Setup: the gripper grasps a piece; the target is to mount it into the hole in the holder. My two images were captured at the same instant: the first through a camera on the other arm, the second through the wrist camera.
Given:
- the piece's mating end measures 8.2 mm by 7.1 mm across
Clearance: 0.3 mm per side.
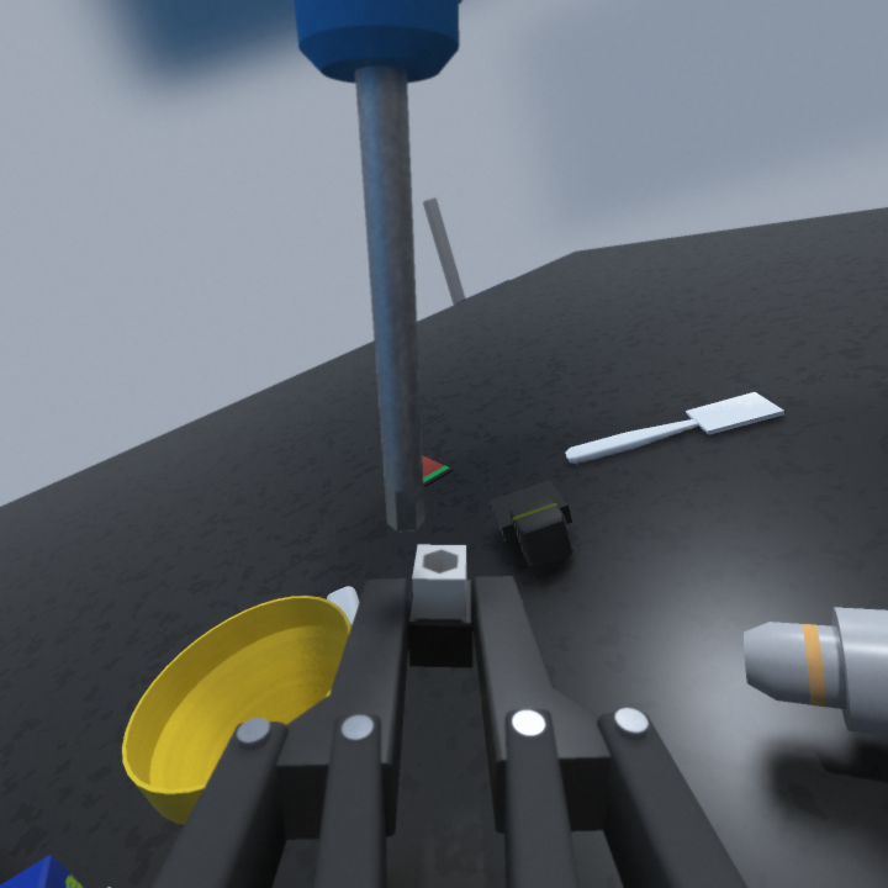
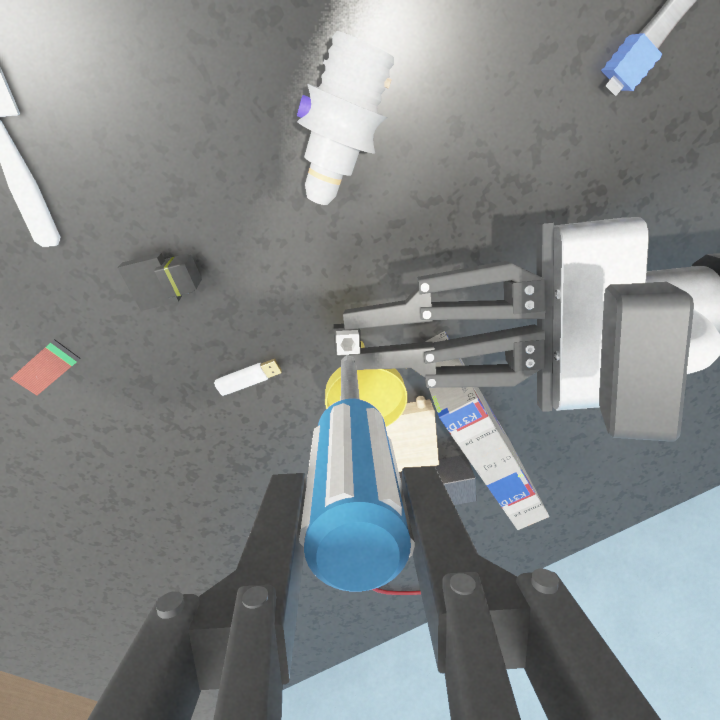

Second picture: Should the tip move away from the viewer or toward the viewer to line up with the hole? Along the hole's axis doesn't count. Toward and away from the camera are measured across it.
toward

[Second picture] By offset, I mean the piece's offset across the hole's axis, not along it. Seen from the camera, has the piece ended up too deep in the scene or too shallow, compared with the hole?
Too deep

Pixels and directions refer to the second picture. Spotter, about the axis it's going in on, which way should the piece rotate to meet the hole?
Counterclockwise

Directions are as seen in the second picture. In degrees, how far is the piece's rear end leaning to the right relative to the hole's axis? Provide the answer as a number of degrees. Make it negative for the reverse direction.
-1

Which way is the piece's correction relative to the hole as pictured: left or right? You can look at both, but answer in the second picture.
Right

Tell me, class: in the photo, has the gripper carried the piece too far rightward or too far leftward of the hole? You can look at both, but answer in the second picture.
It has carried it too far leftward.
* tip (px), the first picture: (406, 523)
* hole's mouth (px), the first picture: (440, 561)
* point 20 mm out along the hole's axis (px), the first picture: (438, 481)
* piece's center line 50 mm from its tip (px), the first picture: (393, 286)
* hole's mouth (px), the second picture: (348, 344)
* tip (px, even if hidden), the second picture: (348, 361)
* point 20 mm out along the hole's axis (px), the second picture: (349, 354)
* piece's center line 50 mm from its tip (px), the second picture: (350, 394)
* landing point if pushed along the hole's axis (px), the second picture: (347, 356)
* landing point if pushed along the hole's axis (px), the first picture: (408, 559)

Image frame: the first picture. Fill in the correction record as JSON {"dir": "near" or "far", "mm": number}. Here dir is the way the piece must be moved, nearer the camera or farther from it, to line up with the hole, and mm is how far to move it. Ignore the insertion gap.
{"dir": "near", "mm": 1.2}

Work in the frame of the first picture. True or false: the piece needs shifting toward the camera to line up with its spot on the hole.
True
